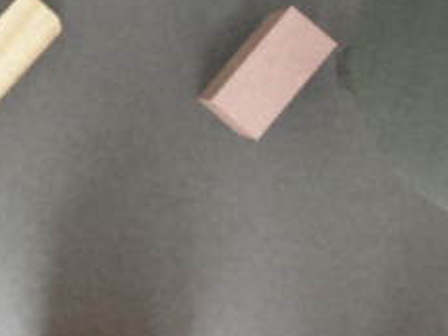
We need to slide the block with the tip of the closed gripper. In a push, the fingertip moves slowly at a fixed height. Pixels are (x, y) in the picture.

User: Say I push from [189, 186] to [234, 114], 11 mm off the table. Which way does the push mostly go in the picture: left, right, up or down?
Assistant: up

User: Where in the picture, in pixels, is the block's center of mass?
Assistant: [263, 72]

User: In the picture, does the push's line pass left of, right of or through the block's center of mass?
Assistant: Through it

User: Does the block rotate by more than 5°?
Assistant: No
